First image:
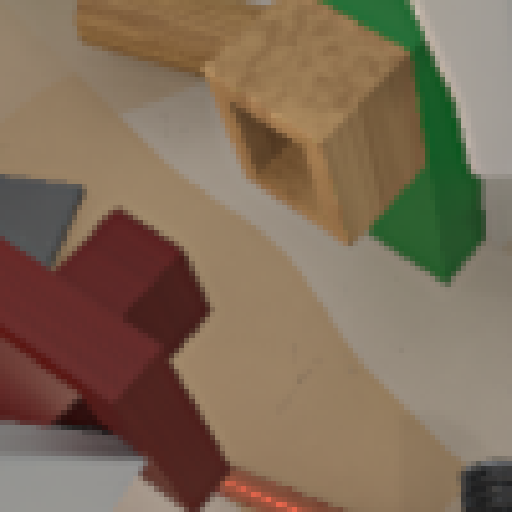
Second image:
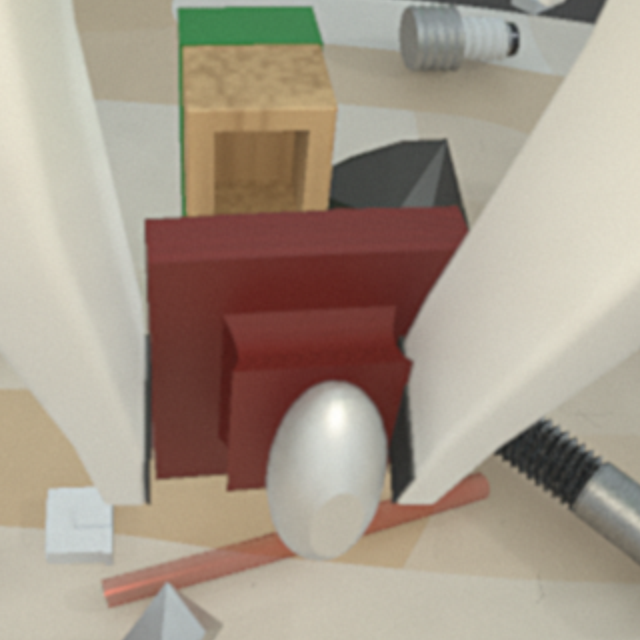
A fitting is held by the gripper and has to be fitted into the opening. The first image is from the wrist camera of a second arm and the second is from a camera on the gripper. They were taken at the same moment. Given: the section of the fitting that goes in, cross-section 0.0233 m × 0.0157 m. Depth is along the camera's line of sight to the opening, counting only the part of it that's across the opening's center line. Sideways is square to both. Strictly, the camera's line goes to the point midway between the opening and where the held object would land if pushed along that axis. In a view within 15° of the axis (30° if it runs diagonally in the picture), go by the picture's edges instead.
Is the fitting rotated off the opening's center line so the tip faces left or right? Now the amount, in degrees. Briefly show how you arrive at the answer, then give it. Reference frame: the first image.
Tip at (167, 259)
30 mm back along its center line: (43, 394)
If it were straight, that would be at (38, 390)
The difference has a component of 6.8 px right
At about 6.06 px/mm, that's 6.8 / 6.06 = 1.1 mm
Its tail end leans asin(1.1 / 30) = 2° that way, so its tip points left
Answer: Left, 2 degrees
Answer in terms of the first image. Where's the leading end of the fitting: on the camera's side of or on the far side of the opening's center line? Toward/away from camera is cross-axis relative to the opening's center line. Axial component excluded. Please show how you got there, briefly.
The first image: tip at (167, 259), opening at (278, 162)
The second image: tip at (275, 259), opening at (259, 183)
Let g be the gap along the axis, d the offset away from the first image's camera, and s the offset to the right in the first image
s ≈ -2.1 mm
In the first image it looks 25.9 mm out along the axis: 0.95 g + 0.31 d = 25.9
In the second image it looks 0.8 mm across the axis (right is positive): -0.65 d + 0.76 s = 0.8
Solving: g = 28.5 mm, d = -3.7 mm
Answer: Camera's side
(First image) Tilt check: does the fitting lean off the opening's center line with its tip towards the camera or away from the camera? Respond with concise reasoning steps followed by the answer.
If it were straight, the fitting would be seen about 79° from end-on
It's seen about 76° from end-on
Its tail end leans 79 - 76 = 3° towards the camera, so its tip points away from the camera
Answer: Away
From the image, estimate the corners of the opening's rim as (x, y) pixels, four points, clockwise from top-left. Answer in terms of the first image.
(228, 99), (303, 146), (326, 222), (257, 176)
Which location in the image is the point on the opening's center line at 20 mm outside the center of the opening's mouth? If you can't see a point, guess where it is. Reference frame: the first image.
(206, 237)
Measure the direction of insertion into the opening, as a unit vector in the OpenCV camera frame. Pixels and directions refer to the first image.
[0.60, -0.66, 0.45]
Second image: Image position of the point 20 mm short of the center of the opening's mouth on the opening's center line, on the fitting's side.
(269, 247)
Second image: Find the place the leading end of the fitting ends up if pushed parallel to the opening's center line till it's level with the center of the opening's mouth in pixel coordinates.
(261, 166)
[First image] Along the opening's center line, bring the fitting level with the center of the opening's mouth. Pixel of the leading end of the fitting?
(275, 150)
